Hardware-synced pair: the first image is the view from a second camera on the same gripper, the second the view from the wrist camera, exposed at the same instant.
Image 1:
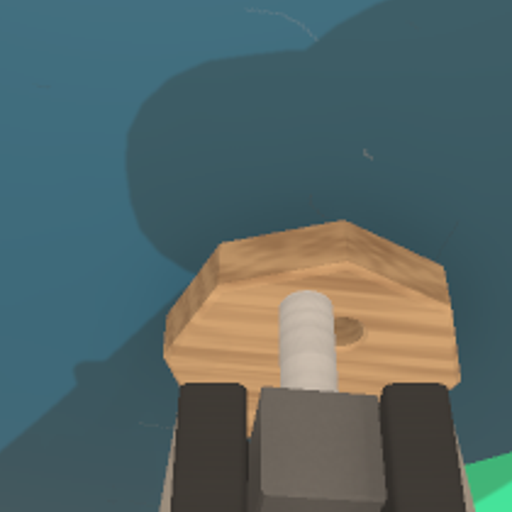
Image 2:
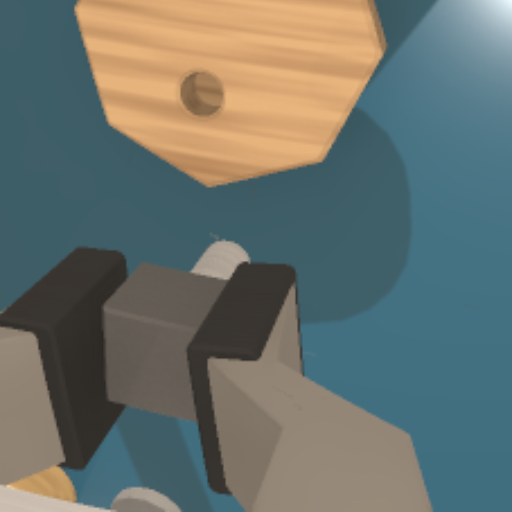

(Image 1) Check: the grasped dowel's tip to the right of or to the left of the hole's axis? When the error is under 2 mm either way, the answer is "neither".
left
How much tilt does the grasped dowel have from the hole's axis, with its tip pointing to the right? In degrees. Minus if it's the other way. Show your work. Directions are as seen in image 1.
Tip at x=305, y=308
30 mm back along its center line: x=312, y=486
If it were straight, that would be at x=312, y=486
The difference has a component of 0.0 px to the right
At about 7.94 px/mm, that's 0.0 / 7.94 = 0.0 mm
Its rear end leans asin(0.0 / 30) = 0° that way
Answer: 0
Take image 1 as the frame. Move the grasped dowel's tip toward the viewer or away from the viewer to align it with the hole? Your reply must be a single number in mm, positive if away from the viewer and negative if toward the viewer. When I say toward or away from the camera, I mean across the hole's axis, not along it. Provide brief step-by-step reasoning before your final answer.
Image 1: tip at x=305, y=308, hole at x=341, y=335
Image 2: tip at x=227, y=262, hole at x=200, y=95
Let g be the gap along the axis, d the offset away from image 1's camera, and s the offset to the right in image 1
s ≈ -5.5 mm
In image 1 it looks -4.2 mm out along the axis: 0.77 g + 0.64 d + 0.01 s = -4.2
In image 2 it looks 25.4 mm across the axis (down is positive): -0.88 d - 0.47 s = 25.4
Solving: g = 16.2 mm, d = -25.9 mm
Answer: 25.9
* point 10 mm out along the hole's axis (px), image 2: x=182, y=107
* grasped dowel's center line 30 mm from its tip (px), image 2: x=170, y=349
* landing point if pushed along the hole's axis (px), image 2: x=250, y=227
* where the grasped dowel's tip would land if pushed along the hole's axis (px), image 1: x=302, y=233
